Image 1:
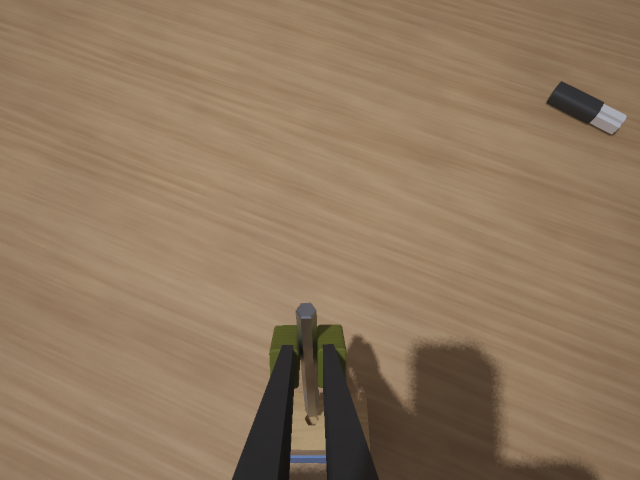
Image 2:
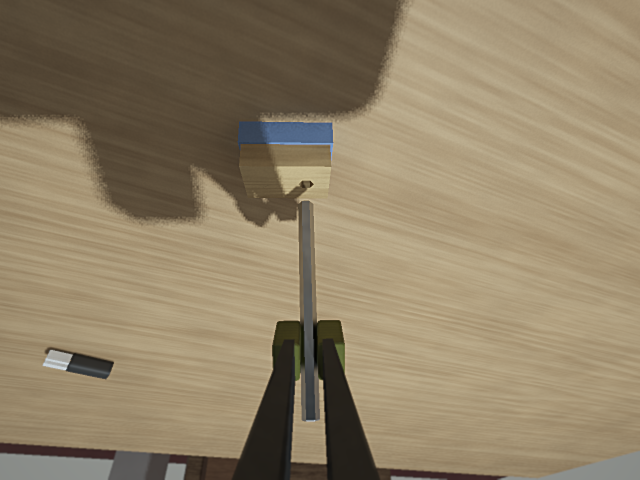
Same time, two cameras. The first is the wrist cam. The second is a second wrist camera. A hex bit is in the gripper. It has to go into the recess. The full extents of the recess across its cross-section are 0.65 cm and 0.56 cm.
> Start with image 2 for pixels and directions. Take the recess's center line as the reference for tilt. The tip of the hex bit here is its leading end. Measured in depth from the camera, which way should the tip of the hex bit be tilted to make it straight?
Away from the camera
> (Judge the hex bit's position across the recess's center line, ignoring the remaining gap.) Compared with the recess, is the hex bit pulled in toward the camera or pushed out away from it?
Pushed out
